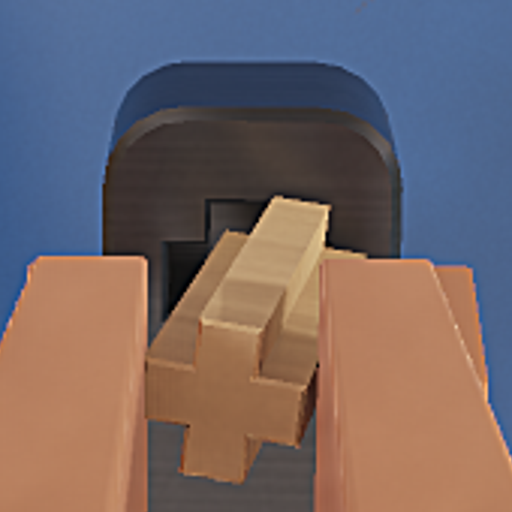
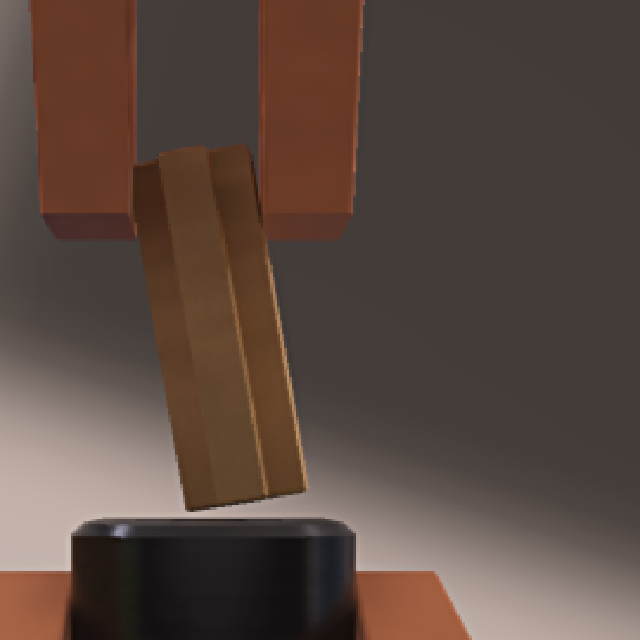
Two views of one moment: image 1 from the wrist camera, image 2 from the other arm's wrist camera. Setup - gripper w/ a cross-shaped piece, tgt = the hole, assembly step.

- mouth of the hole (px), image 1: [246, 282]
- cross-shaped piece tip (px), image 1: [292, 268]
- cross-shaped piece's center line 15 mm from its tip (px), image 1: [258, 332]
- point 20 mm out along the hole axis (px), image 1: [247, 373]
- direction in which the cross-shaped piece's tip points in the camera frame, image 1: [0.19, -0.28, 0.94]
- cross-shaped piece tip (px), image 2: [248, 502]
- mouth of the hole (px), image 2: [209, 520]
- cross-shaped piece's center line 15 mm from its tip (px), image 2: [217, 324]
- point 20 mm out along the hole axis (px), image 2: [209, 276]
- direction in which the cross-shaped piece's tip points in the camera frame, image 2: [0.17, 0.98, 0.04]
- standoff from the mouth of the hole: 1 mm
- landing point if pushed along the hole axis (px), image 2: [248, 519]
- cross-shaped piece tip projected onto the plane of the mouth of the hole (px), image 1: [292, 262]
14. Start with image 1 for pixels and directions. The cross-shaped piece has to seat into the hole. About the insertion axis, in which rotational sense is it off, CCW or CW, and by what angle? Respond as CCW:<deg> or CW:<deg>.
CW:7
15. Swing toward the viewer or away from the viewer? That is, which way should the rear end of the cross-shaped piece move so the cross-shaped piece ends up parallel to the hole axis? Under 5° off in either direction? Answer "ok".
ok
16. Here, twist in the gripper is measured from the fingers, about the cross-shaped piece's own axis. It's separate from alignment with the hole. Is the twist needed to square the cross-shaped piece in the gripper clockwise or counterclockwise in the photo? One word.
counterclockwise
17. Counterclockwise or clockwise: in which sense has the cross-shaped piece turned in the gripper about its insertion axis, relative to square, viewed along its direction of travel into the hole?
Clockwise
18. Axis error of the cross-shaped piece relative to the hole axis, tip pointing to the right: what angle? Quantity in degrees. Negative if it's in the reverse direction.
10
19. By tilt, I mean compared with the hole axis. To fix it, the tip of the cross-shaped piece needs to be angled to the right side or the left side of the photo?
It needs to be angled to the left side.
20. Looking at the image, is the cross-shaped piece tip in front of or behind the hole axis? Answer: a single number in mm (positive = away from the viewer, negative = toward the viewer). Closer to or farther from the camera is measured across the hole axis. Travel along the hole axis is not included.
-1
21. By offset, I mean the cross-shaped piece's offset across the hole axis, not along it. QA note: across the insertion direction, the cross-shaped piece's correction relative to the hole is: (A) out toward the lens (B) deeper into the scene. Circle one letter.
B
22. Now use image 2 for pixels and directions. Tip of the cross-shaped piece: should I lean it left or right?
Left.
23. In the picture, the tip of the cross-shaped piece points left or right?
right
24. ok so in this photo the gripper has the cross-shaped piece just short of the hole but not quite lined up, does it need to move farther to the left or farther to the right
farther to the left
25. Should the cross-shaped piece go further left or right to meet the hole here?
left
